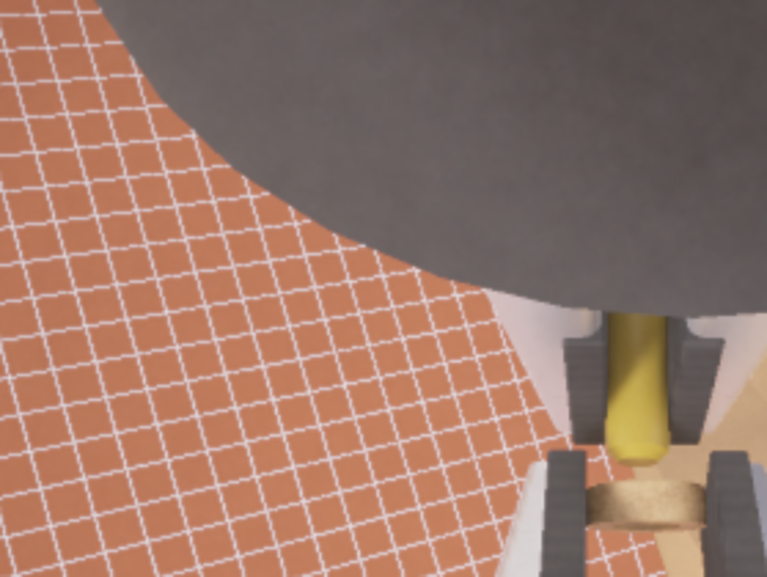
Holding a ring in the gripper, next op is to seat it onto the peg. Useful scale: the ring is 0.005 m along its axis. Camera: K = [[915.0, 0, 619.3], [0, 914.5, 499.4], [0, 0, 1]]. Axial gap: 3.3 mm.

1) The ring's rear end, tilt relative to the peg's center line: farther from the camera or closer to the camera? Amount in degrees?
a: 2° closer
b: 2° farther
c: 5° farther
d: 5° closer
c
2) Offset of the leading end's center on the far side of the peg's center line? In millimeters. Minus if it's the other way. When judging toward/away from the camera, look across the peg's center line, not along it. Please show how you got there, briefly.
Leading end at [646, 488], peg at [637, 462]
Gap along the axis ≈ 3.3 mm
Pushed straight on, it lands at [645, 463]
Its miss has a component of 1.4 px farther from the camera
Scale that way ≈ 1.98 px/mm
Offset = 1.4 / 1.98 = 0.7 mm
=> 0.7
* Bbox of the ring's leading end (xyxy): [587, 479, 705, 496]
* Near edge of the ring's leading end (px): [646, 479]
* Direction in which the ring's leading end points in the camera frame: [0.00, -0.99, 0.13]
